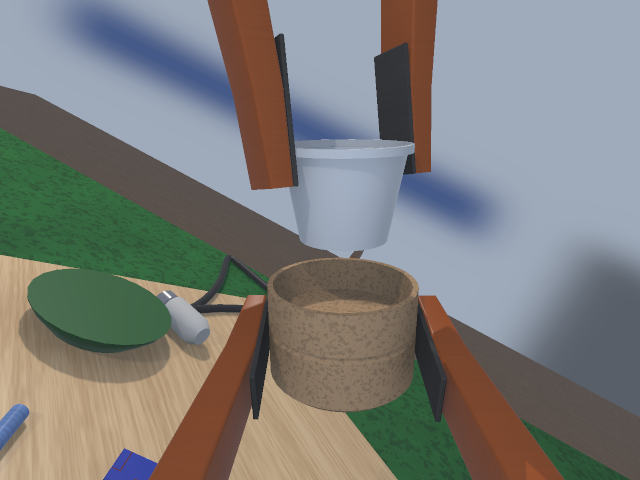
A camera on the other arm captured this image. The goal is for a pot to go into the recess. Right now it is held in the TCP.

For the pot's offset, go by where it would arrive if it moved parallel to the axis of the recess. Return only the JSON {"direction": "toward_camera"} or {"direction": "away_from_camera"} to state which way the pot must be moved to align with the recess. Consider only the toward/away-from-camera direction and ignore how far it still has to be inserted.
{"direction": "toward_camera"}

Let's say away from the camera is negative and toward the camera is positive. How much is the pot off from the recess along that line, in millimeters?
-2.9 mm
